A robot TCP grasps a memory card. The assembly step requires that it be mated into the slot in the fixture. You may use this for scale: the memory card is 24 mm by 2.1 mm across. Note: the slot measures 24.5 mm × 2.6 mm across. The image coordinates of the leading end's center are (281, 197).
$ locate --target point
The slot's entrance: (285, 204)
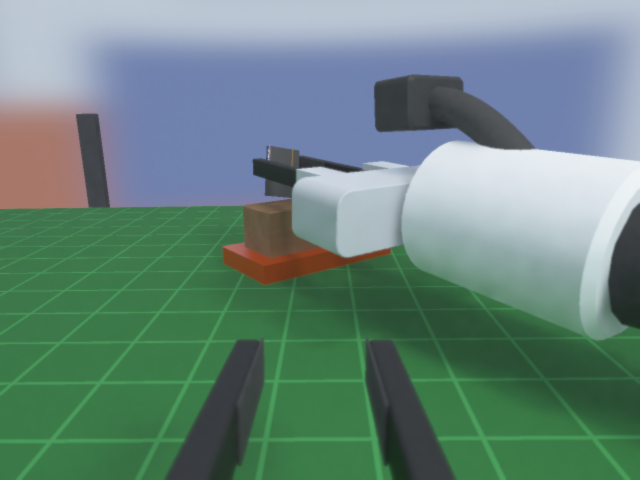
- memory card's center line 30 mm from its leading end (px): (283, 151)
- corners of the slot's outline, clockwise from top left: (268, 206), (300, 201), (302, 202), (270, 206)
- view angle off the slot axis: 80°
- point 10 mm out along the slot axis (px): (285, 189)
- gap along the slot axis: 4.2 mm
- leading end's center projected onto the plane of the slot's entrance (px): (281, 203)
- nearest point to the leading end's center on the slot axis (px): (285, 197)
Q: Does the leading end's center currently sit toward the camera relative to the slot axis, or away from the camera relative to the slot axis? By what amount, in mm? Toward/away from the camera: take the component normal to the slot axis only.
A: Can't tell exactly from this view: probably between 8.0 mm toward and 7.0 mm away. I'd look again from closer, or from another side.
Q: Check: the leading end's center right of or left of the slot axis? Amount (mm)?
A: left, 2.7 mm
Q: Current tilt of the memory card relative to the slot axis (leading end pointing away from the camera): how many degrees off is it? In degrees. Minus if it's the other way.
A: -13
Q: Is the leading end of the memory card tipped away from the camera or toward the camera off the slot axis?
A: toward
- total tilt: 13°
